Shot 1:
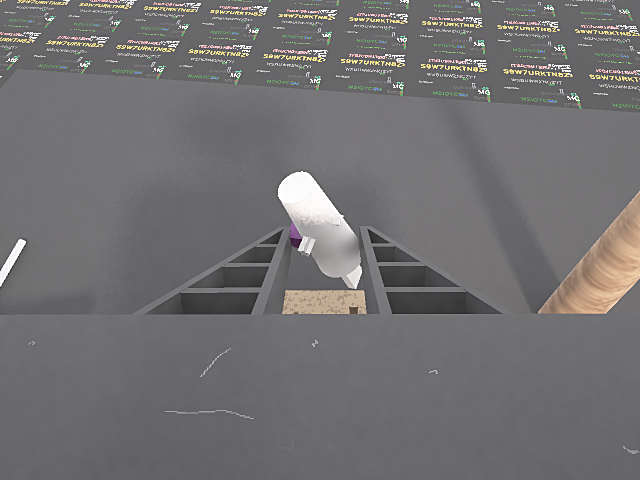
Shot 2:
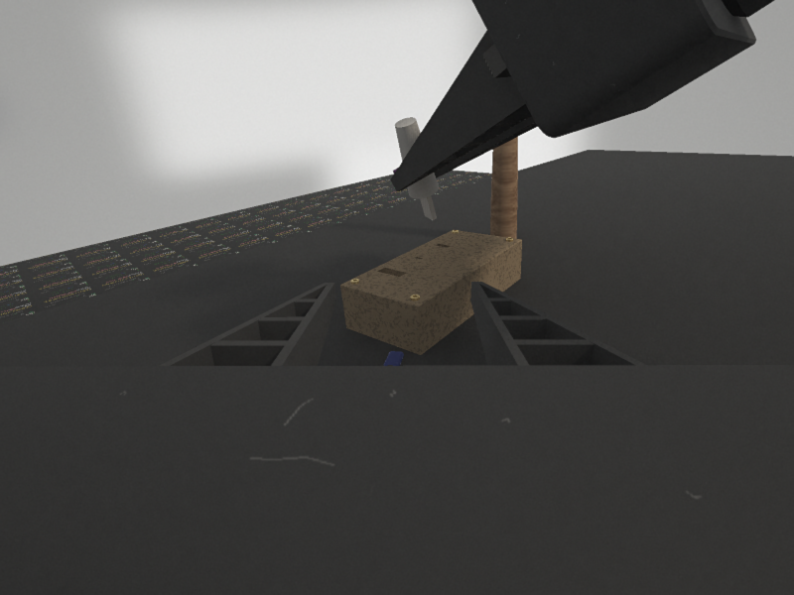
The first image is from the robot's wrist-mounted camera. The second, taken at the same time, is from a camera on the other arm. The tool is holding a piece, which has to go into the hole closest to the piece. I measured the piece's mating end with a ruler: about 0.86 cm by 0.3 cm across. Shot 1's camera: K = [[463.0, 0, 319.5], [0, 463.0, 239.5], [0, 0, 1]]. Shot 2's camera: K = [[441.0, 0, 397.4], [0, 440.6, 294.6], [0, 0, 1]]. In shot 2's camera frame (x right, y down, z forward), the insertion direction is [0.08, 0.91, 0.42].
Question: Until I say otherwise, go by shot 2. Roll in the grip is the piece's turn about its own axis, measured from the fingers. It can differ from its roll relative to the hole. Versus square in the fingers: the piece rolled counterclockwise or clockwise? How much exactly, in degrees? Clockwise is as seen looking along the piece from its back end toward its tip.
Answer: Clockwise, 21.2 deg
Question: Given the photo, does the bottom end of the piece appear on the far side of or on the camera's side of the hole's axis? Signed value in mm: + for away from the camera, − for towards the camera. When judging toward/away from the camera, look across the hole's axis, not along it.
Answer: 5.2
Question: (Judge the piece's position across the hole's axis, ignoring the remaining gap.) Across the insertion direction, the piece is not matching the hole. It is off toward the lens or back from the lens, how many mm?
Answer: Back from the lens, 5.2 mm.
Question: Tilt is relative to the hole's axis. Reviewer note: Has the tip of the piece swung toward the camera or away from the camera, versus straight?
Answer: The tip has swung 17.3° away from the camera.
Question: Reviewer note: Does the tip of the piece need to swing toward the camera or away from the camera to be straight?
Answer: The tip needs to swing 17.3° toward the camera.
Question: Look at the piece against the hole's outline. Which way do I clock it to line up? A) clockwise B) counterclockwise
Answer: B
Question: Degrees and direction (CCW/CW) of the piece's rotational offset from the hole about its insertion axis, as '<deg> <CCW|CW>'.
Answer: 21.4 CW
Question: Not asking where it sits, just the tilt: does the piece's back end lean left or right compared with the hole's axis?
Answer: Left
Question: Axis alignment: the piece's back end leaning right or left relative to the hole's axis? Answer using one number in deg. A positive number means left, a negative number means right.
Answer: 10.3
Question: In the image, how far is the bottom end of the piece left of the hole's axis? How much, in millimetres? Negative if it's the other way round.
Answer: 6.5
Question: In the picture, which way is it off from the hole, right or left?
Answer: left
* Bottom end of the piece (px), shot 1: [355, 279]
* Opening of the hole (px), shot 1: [353, 317]
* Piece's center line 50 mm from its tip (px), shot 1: [307, 204]
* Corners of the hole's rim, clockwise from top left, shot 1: [349, 307], [357, 307], [358, 327], [349, 327]
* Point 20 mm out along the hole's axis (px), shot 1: [355, 293]
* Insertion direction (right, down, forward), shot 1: [0.02, 0.58, 0.81]
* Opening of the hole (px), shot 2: [442, 245]
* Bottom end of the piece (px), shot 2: [430, 217]
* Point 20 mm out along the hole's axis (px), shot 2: [441, 213]
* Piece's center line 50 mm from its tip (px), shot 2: [409, 138]
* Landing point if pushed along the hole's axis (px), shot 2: [432, 243]
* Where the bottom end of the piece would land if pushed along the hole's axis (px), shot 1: [354, 299]
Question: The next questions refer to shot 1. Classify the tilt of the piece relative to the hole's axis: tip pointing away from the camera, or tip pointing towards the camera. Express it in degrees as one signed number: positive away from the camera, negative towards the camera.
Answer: 3.6
